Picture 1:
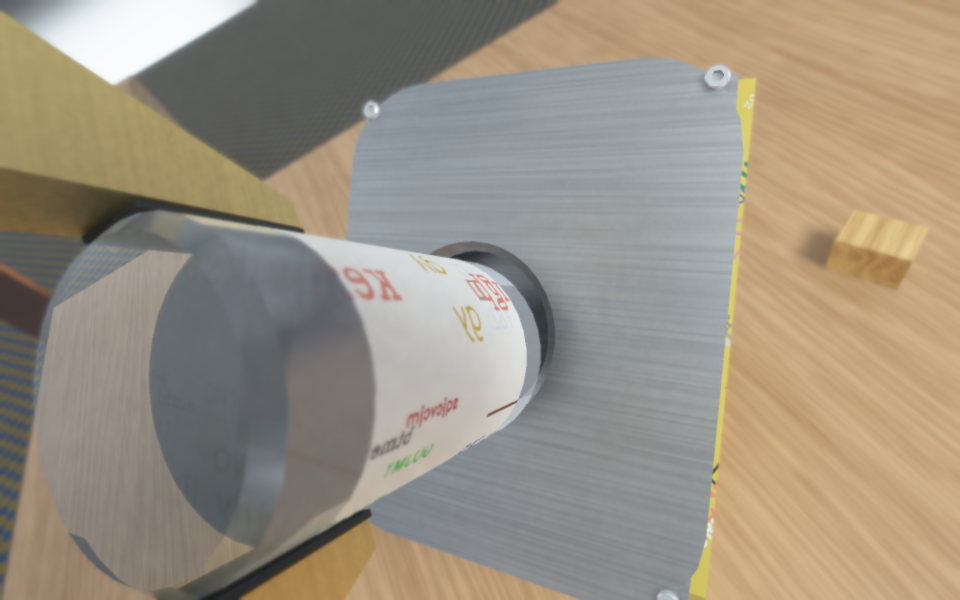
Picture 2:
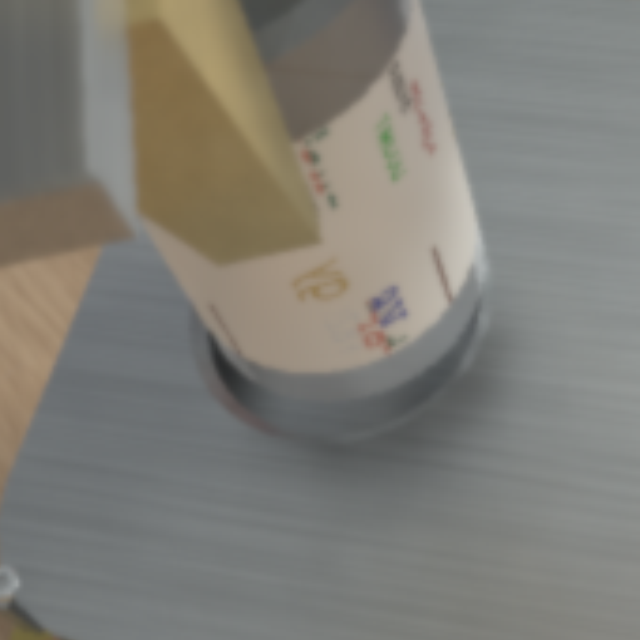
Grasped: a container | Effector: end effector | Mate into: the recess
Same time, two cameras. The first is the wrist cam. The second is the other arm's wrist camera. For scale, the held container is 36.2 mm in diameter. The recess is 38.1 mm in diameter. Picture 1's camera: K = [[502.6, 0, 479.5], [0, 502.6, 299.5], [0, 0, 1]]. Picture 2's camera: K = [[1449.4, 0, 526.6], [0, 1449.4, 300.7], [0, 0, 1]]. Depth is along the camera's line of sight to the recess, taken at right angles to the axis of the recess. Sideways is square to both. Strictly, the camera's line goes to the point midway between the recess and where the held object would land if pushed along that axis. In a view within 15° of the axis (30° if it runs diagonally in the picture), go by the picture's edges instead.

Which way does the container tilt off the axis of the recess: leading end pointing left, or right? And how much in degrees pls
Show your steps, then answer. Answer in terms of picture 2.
Leading end at [348, 282]
10 mm back along its center line: [330, 240]
If it were straight, that would be at [330, 240]
The difference has a component of 0.0 px right
At about 8.19 px/mm, that's 0.0 / 8.19 = 0.0 mm
Its rear end leans asin(0.0 / 10) = 0° that way
Final answer: 0°
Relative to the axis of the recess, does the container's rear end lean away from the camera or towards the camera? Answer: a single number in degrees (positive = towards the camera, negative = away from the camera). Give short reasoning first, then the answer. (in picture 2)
If it were straight, the container would be seen about 34° from end-on
It's seen about 34° from end-on
Its rear end leans 34 - 34 = 0°
Final answer: 0
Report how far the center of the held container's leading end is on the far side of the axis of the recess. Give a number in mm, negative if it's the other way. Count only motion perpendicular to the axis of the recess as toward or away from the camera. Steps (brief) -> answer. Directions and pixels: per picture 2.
Picture 2: leading end at [348, 282], recess at [340, 302]
Picture 1: leading end at [460, 348], recess at [466, 333]
Let g be the gap along the axis, d the offset away from picture 2's camera, and s the offset to the right in picture 2
s ≈ 2.1 mm
In picture 2 it looks 2.0 mm out along the axis: 0.54 g + 0.84 d - 0.01 s = 2.0
In picture 1 it looks 3.1 mm across the axis (down is positive): -0.92 d - 0.4 s = 3.1
Solving: g = 10.4 mm, d = -4.3 mm
Final answer: -4.3
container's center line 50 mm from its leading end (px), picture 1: [261, 383]
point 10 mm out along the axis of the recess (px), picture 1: [444, 335]
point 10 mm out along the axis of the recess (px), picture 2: [322, 264]
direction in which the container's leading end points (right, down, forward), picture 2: [0.11, 0.50, 0.86]
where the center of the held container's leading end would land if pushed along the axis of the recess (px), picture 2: [364, 320]
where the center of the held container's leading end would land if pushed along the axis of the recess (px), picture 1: [482, 345]
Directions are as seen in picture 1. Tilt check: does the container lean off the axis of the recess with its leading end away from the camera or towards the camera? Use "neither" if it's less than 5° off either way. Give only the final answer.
neither
